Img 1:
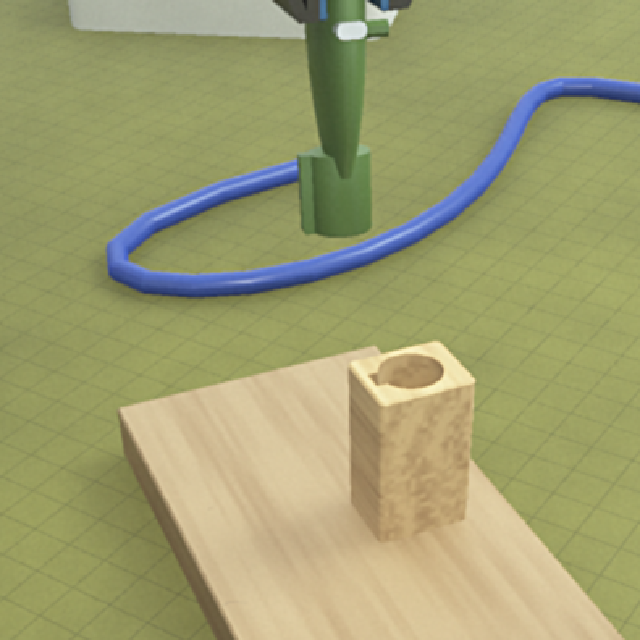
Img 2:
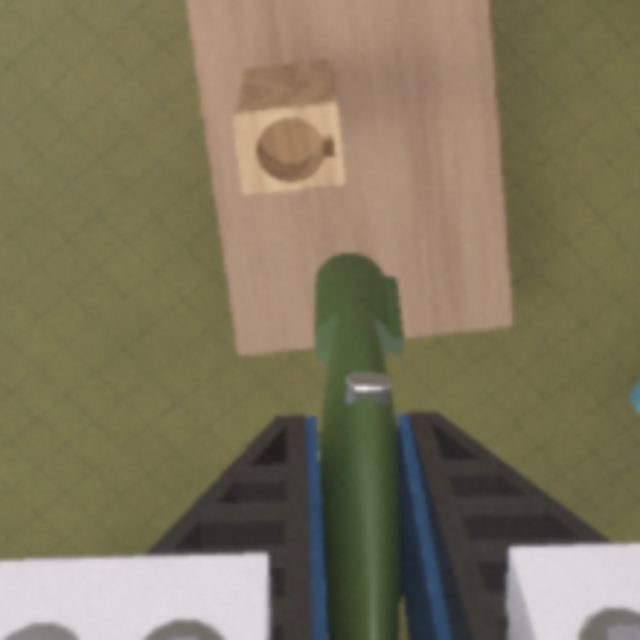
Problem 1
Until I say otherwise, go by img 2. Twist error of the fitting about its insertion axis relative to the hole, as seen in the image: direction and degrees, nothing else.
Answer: clockwise 11°
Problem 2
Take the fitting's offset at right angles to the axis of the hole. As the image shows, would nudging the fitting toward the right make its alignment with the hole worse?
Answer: Yes
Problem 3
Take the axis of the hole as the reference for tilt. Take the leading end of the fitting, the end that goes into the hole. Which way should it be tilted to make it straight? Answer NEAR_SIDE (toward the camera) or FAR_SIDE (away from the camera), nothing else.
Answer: FAR_SIDE
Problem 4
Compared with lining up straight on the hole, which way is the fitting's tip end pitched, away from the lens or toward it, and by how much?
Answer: Toward the lens, 10°
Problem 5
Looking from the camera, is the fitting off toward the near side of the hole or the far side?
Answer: Far side
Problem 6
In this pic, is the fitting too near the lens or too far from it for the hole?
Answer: Too far
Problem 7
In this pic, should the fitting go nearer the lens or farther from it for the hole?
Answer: Nearer
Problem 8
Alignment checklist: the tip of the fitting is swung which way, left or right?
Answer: right
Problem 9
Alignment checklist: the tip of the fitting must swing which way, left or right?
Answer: left
